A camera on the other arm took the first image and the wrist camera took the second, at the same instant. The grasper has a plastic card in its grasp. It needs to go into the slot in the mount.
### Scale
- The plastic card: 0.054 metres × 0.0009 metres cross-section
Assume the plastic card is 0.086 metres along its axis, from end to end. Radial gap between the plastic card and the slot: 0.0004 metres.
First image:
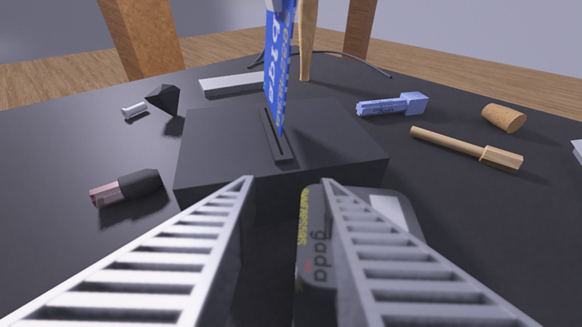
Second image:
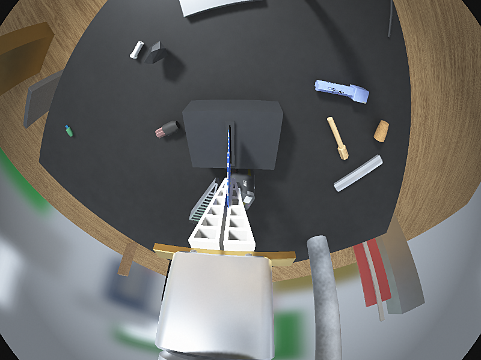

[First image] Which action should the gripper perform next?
Swing the plastic card's tail end 5° to the left and 3° away from the viewer, pivoting on its leading end. Move the plastic card 0.0005 m to the right and 0.0021 m toward the viewer. Then push it straight in.
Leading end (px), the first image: [271, 109]
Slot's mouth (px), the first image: [272, 128]
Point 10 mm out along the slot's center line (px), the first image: [272, 112]
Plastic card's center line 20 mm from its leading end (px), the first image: [273, 75]
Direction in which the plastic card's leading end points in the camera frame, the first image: [-0.11, 0.74, 0.66]
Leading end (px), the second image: [229, 149]
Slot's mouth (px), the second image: [230, 145]
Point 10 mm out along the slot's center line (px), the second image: [229, 150]
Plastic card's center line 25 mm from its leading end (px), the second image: [229, 165]
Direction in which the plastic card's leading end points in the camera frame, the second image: [-0.04, -0.75, 0.66]
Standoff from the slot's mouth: 0.0113 m
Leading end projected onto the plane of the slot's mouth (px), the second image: [230, 144]
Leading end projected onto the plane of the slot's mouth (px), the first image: [272, 126]
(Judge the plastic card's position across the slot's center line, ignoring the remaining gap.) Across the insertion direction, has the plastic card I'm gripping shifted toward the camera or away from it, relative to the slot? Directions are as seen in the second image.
It has shifted toward the camera.
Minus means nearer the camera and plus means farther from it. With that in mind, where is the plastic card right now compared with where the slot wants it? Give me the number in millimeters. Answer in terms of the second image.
-2.1 mm
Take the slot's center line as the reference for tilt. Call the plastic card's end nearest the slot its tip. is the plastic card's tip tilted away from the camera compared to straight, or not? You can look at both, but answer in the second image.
no
